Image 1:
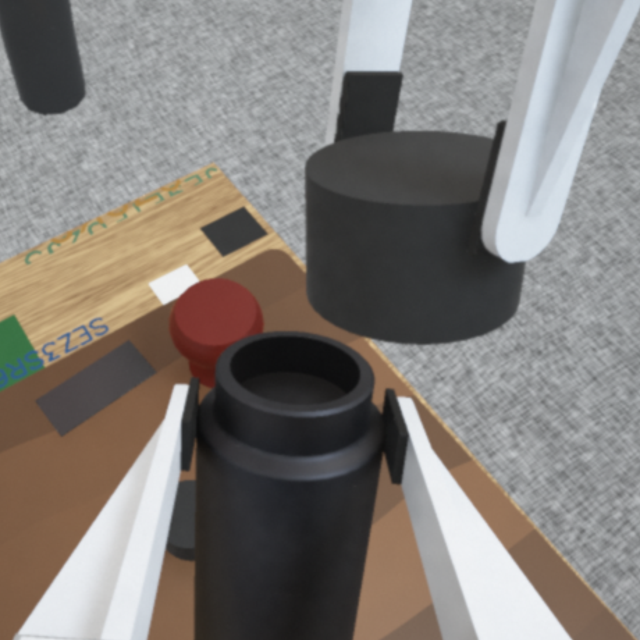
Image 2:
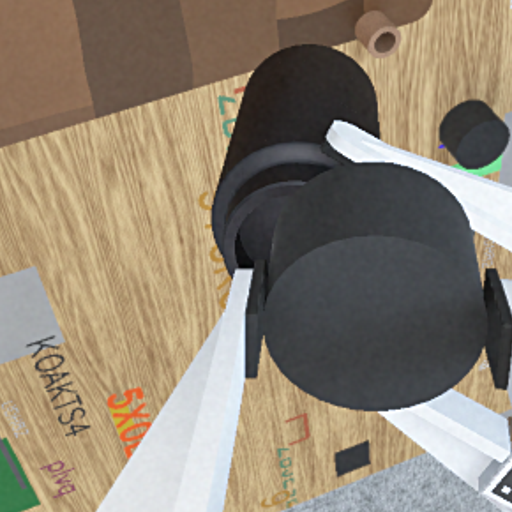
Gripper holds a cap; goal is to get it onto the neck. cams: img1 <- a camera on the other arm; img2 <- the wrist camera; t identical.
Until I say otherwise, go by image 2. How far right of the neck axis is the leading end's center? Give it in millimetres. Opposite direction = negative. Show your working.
Leading end at (372, 247), neck at (296, 250)
Gap along the axis ≈ 24.9 mm
Pushed straight on, it lands at (369, 196)
Its miss has a component of 71.8 px right
Scale that way ≈ 4.17 px/mm
Offset = 71.8 / 4.17 = 17.2 mm
=> +17.2
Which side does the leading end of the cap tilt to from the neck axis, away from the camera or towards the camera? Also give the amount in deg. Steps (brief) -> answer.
If it were straight, the cap would be seen about 29° from end-on
It's seen about 35° from end-on
Its rear end leans 35 - 29 = 6° away from the camera, so its leading end points towards the camera
=> Towards, 6 degrees
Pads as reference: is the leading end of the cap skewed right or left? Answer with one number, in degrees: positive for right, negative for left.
0
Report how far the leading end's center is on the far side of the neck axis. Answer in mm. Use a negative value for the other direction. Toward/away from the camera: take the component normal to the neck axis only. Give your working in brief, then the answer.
Image 2: leading end at (372, 247), neck at (296, 250)
Image 1: leading end at (409, 291), neck at (294, 367)
Let g be the gap along the axis, d the offset away from image 2's camera, and s the offset to the right in image 2
s ≈ 17.2 mm
In image 2 it looks -2.3 mm out along the axis: 0.49 g + 0.87 d - 0.07 s = -2.3
In image 1 it looks 17.8 mm out along the axis: 0.85 g - 0.27 d - 0.44 s = 17.8
Solving: g = 25.0 mm, d = -15.3 mm
=> -15.3
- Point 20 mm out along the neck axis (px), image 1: (301, 290)
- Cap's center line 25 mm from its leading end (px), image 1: (417, 173)
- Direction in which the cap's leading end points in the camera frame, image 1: [0.07, 0.86, 0.51]
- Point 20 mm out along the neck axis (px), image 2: (292, 294)
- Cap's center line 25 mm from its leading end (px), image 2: (374, 322)
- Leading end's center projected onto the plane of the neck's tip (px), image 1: (393, 392)
